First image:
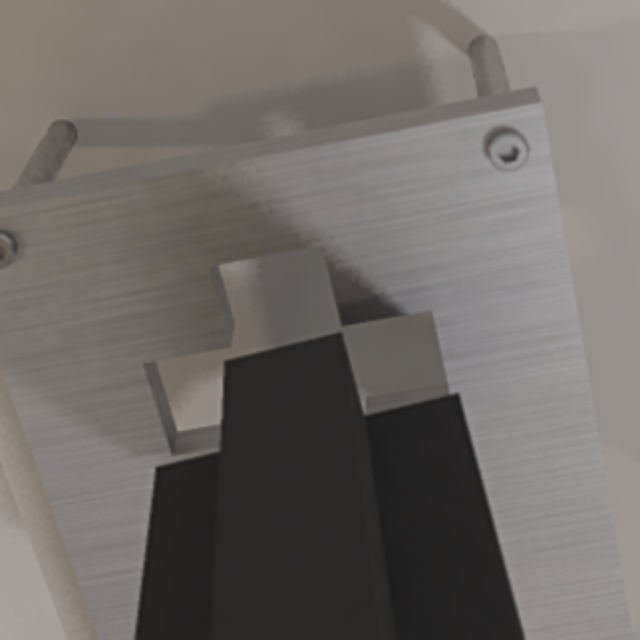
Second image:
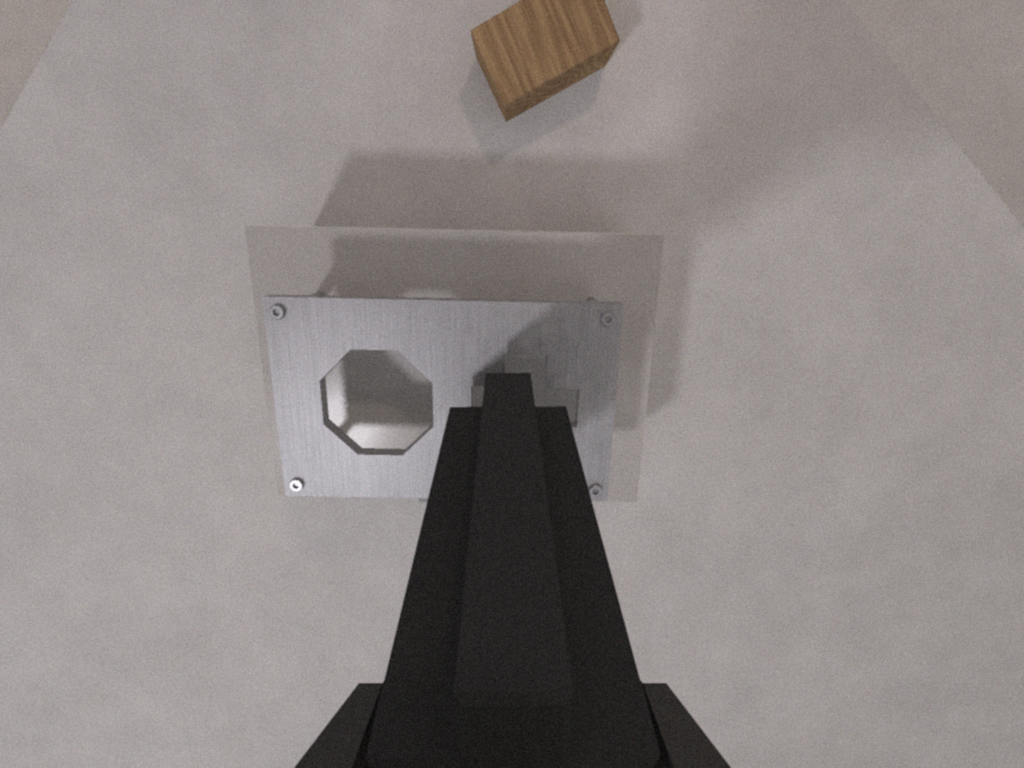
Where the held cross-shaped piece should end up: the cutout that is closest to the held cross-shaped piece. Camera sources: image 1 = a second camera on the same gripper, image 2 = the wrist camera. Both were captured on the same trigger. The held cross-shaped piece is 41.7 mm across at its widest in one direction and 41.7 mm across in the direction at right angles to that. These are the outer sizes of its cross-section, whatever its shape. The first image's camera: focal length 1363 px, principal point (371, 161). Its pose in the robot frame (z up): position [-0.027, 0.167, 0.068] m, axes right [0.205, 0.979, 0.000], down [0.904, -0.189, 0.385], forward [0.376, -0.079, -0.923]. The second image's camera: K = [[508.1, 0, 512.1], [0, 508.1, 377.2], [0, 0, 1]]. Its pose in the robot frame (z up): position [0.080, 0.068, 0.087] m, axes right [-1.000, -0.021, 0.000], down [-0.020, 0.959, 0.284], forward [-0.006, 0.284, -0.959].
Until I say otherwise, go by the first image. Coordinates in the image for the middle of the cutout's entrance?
(298, 385)
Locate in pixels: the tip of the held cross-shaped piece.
(320, 473)
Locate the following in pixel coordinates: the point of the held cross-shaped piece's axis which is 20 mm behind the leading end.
(328, 565)
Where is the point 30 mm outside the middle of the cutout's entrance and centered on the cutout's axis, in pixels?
(286, 515)
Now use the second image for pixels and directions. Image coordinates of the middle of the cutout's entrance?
(524, 407)
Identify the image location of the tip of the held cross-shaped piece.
(508, 424)
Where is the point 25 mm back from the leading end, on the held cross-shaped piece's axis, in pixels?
(508, 459)
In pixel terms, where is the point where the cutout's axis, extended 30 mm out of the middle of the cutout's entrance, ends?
(526, 437)
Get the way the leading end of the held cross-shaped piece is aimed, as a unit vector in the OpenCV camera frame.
[-0.01, -0.36, 0.93]
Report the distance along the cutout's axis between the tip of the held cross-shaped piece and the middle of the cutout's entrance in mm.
13 mm
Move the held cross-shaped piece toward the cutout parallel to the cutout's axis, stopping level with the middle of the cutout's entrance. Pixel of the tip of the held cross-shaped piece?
(508, 412)
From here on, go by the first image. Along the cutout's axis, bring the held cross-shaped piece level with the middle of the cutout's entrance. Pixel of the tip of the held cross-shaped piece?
(324, 418)
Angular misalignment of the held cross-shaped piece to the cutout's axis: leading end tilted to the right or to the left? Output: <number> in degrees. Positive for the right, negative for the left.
-4
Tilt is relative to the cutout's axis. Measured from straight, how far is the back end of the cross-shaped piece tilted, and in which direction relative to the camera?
2°, toward the camera
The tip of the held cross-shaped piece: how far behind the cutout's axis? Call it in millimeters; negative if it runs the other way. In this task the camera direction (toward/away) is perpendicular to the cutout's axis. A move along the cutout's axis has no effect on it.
5
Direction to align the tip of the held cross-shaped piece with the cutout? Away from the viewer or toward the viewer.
toward
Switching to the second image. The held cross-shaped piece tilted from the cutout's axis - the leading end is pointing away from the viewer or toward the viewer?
toward
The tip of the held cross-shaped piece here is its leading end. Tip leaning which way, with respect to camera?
Toward the camera.
